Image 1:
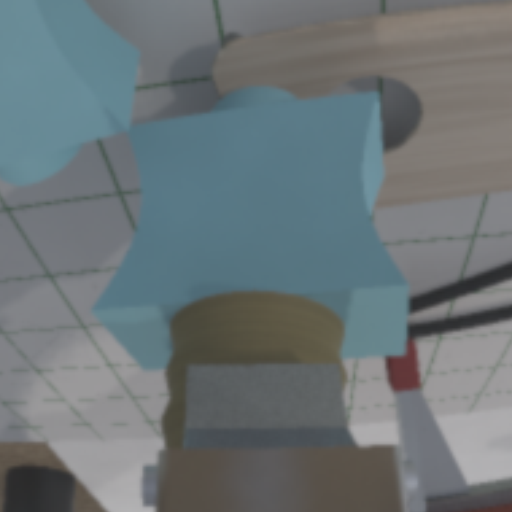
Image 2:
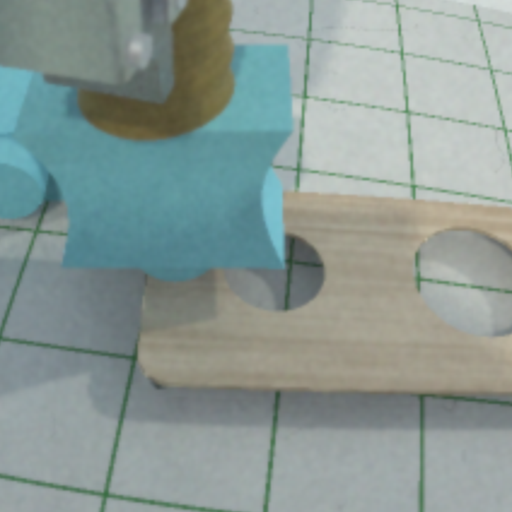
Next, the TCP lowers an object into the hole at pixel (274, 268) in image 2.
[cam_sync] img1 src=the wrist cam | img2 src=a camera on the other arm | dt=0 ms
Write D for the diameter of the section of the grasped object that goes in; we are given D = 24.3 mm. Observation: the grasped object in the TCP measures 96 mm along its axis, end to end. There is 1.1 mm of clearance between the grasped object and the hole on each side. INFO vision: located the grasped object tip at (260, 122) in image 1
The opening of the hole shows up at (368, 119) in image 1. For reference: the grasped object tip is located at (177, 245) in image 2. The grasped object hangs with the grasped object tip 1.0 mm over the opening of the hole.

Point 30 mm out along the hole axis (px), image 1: (393, 215)
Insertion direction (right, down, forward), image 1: [-0.01, -0.85, 0.53]
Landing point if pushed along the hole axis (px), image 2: (177, 247)
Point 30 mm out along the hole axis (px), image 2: (287, 190)
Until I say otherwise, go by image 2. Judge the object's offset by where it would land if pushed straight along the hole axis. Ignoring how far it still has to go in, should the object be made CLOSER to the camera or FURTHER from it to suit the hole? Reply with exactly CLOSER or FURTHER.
CLOSER
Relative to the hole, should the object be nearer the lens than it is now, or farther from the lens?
Nearer
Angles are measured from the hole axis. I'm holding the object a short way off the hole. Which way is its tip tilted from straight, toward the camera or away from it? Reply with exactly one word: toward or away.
away
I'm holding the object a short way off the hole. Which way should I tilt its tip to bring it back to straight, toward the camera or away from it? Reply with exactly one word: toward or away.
toward
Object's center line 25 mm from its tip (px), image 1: (259, 206)
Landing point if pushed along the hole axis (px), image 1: (260, 120)
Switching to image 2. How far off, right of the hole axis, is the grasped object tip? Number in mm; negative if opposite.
-26
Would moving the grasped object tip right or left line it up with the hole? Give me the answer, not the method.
Right
